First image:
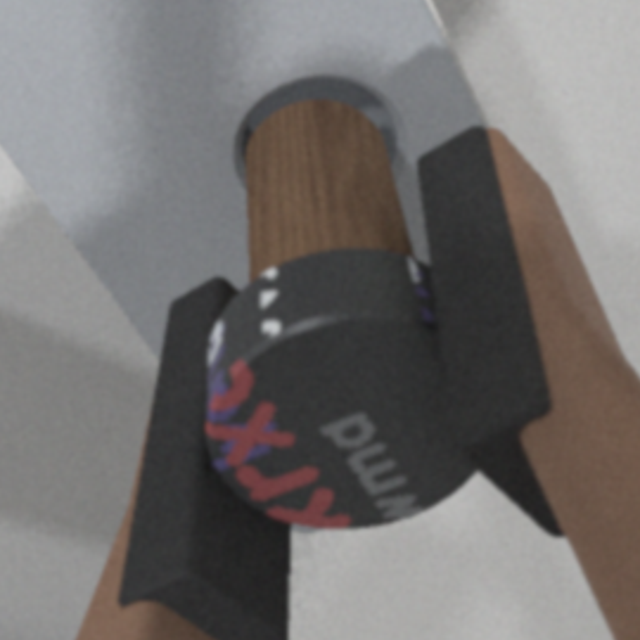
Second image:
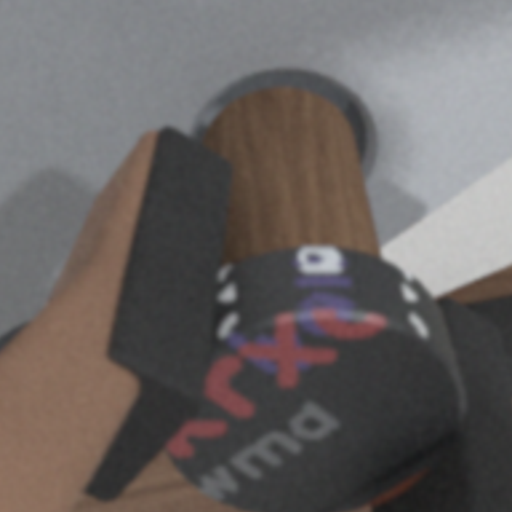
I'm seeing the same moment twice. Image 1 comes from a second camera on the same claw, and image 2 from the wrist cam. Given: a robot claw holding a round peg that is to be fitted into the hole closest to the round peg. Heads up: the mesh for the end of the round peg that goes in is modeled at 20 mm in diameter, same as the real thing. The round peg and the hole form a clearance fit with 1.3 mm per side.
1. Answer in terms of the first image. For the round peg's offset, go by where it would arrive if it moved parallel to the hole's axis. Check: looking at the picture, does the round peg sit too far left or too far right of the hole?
Too far left
